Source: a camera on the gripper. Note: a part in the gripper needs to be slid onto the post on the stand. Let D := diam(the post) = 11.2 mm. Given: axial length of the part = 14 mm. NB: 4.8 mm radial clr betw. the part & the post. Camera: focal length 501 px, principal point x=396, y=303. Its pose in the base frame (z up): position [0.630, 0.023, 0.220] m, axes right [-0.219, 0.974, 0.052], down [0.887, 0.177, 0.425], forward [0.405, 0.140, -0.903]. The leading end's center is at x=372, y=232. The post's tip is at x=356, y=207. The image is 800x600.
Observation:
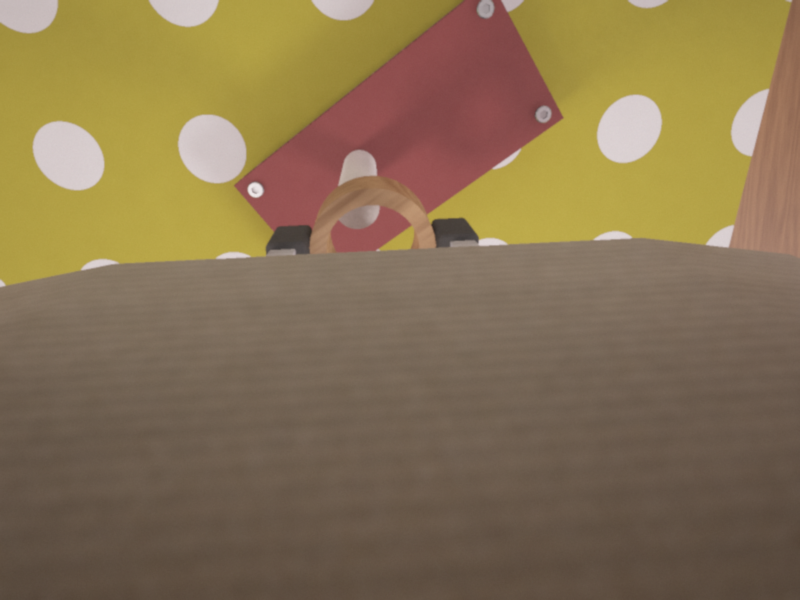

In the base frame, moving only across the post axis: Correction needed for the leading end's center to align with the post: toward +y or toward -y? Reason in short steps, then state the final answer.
Move to the right ≈ -4.0 mm, along [-0.18, 0.98, 0.00]
Move away from the viewer ≈ -5.8 mm, along [0.98, 0.18, 0.00]
y: -4.0 × 0.98 + -5.8 × 0.18 = -5.0 mm
Answer: -y

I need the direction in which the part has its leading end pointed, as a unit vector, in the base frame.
[0.00, 0.00, -1.00]

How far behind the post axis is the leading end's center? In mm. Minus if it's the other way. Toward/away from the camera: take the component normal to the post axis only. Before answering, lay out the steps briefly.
Leading end at x=372, y=232, post at x=356, y=207
Gap along the axis ≈ 2.1 mm
Pushed straight on, it lands at x=372, y=230
Its miss has a component of 22.7 px away from the viewer
Scale that way ≈ 3.93 px/mm
Offset = 22.7 / 3.93 = 5.8 mm
Answer: 5.8

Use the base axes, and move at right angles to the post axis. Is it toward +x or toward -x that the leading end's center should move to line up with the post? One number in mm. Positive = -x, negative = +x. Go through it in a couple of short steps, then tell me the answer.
Move to the right ≈ -4.0 mm, along [-0.18, 0.98, 0.00]
Move away from the viewer ≈ -5.8 mm, along [0.98, 0.18, 0.00]
x: -4.0 × -0.18 + -5.8 × 0.98 = -5.0 mm
Answer: 5.0

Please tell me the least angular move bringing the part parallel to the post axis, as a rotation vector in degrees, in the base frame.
[0, 0, 0]

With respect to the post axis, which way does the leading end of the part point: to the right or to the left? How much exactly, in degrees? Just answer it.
0°

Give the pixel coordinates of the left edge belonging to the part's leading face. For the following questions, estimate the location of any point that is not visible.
x=315, y=231

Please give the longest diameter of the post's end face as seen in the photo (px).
46

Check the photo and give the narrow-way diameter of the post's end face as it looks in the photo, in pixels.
44

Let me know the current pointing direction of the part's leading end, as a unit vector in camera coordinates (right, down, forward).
[-0.05, -0.43, 0.90]

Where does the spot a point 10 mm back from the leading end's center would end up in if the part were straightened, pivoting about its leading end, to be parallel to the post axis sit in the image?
x=372, y=245
